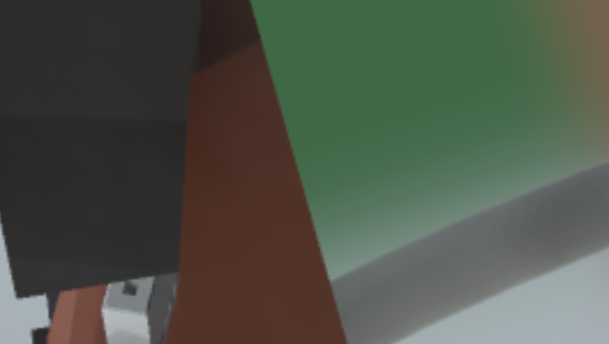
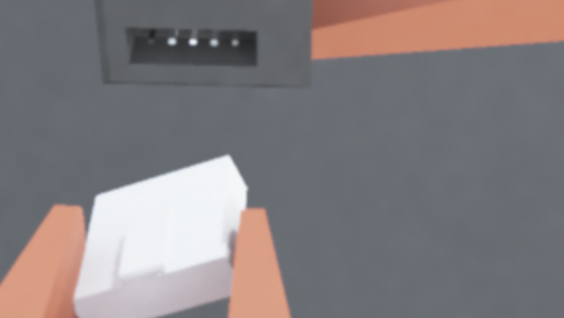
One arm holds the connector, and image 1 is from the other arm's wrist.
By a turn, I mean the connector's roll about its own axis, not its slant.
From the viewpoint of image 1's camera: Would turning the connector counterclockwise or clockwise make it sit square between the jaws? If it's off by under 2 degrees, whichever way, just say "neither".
Counterclockwise
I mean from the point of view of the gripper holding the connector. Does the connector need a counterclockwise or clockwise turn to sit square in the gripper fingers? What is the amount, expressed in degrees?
22 degrees clockwise
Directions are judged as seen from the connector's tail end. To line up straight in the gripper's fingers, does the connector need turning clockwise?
Yes
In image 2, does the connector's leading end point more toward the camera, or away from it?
Away
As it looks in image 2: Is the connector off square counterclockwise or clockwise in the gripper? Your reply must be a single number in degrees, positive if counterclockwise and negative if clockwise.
22
